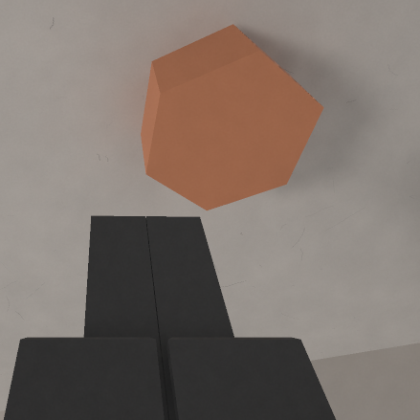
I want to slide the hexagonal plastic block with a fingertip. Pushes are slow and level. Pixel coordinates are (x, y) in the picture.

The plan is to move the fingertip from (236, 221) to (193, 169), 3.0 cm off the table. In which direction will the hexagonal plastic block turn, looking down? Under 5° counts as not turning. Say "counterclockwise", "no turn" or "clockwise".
clockwise

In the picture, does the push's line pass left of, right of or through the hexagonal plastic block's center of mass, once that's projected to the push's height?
Left of it

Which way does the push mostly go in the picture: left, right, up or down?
up
